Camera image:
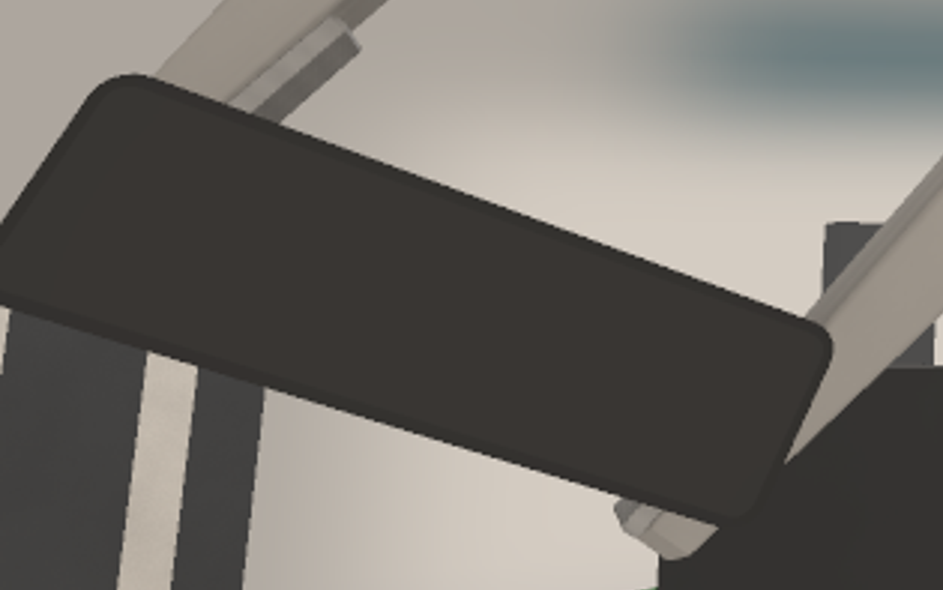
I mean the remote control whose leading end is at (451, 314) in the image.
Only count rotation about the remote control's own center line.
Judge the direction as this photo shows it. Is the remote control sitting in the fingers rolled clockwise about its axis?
no
